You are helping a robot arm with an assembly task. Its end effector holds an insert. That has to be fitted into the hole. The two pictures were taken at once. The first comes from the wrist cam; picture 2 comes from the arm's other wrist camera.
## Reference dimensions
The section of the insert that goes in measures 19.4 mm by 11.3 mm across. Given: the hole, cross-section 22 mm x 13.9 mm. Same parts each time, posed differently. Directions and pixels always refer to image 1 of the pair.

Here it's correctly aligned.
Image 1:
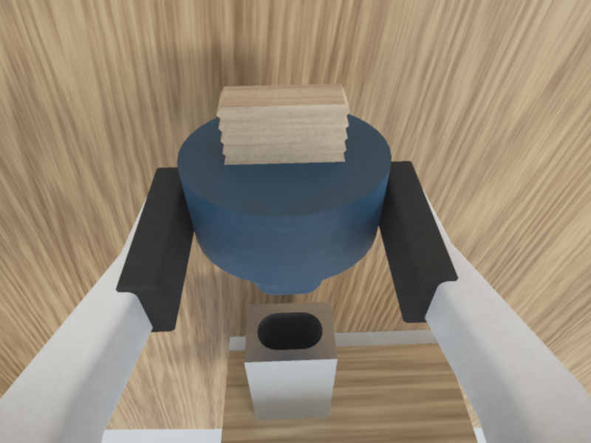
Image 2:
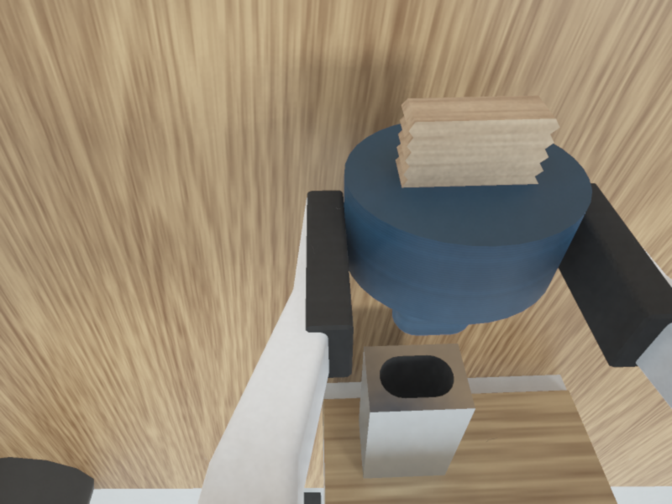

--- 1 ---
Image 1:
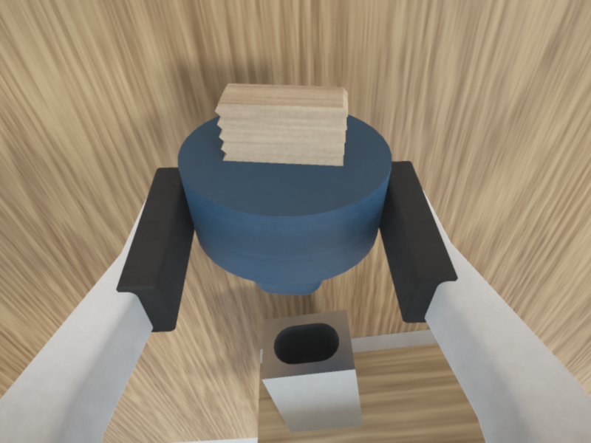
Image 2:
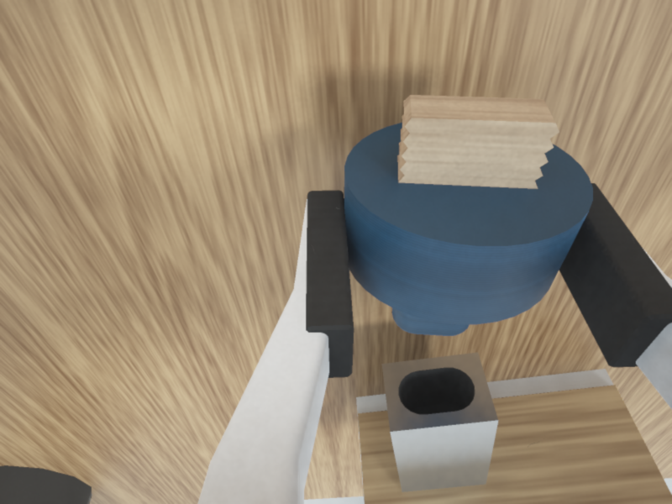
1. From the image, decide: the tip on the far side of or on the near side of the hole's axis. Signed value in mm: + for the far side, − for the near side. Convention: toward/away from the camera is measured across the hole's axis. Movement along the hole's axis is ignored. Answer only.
4.0
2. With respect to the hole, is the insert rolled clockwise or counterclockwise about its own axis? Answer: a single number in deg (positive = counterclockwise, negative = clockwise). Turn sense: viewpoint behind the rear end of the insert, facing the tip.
-7
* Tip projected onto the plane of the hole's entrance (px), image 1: (304, 332)

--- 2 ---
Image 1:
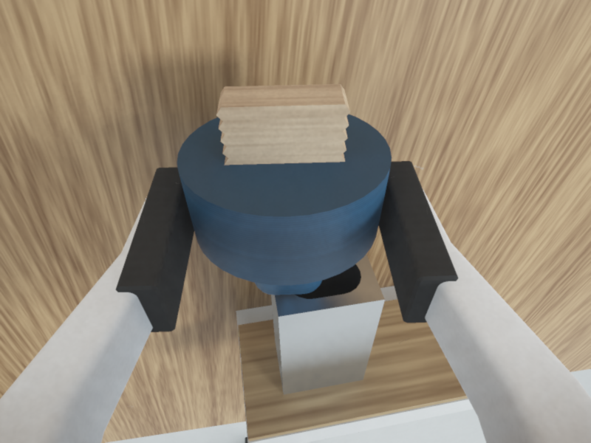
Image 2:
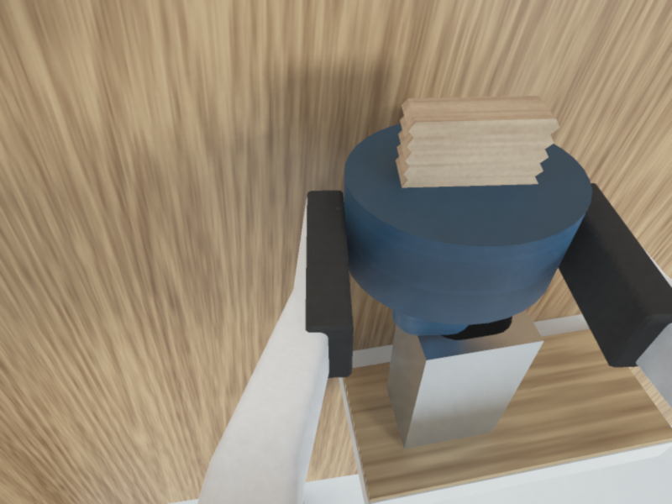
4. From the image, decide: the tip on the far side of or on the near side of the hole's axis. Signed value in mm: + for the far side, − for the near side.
-1.6
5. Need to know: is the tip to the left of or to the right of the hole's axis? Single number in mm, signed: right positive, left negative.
-10.0
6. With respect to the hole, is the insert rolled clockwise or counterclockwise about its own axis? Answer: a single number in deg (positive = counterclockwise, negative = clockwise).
-8
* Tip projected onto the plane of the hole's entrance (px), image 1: (288, 280)
